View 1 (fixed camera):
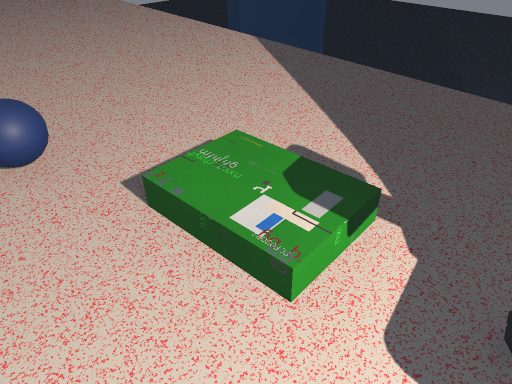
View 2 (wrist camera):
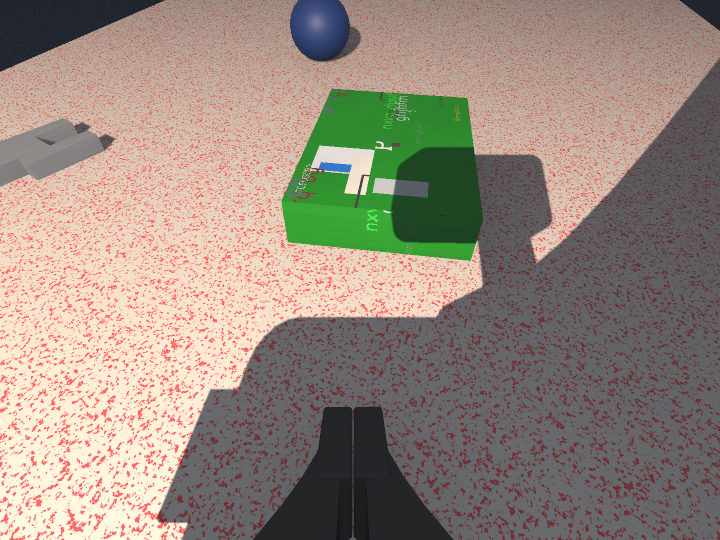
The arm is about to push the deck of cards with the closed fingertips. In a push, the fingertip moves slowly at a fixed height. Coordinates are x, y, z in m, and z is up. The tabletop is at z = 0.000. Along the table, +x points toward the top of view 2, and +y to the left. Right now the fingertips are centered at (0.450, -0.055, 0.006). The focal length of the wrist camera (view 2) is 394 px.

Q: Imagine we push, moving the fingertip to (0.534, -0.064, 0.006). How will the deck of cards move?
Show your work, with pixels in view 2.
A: The push goes from (353, 432) to (379, 213).
In view 2, it goes mostly up.
The center of mass is at (389, 160). Projected to the push's height, it's at (389, 168).
The push's line passes through the center of mass.
Pushing up, through the center of mass, slides it with almost no turn.
Answer: It slides along with almost no turn.
